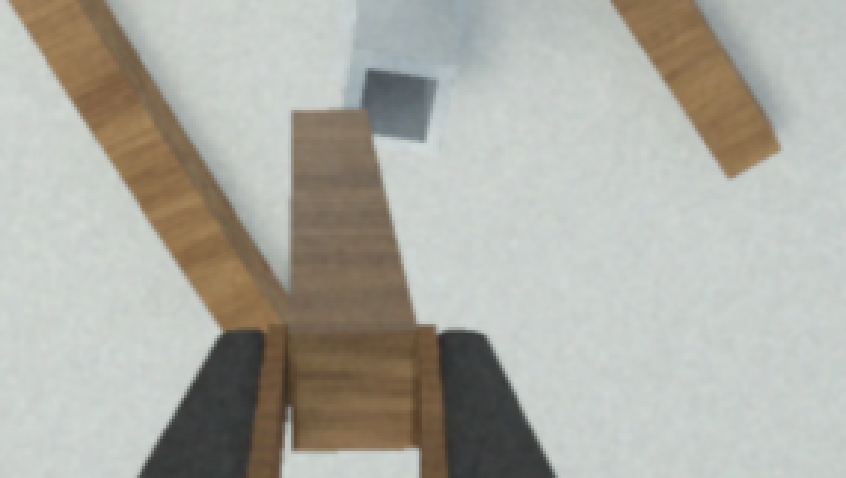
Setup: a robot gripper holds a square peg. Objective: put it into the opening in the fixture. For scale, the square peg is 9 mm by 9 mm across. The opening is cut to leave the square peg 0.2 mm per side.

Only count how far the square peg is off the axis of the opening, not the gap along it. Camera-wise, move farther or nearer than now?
Farther

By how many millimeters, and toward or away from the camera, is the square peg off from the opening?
1 mm toward the camera.

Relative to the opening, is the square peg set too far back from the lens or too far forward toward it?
Too far forward toward the lens, 1 mm.

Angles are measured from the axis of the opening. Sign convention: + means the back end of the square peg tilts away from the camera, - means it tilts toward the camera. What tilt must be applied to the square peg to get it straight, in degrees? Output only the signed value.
+17

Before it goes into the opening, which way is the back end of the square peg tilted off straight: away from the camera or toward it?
The back end is tilted 17° toward the camera.

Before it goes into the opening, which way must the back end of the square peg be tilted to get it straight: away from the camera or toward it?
The back end must be tilted 17° away from the camera.

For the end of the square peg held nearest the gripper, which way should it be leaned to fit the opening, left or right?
left

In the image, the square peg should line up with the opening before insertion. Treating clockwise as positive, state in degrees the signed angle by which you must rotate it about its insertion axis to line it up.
+9°

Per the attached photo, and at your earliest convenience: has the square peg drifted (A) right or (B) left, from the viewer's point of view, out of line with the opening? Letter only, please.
B

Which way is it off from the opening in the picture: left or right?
Left

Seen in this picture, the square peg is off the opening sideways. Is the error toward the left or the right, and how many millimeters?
Toward the left, 8 mm
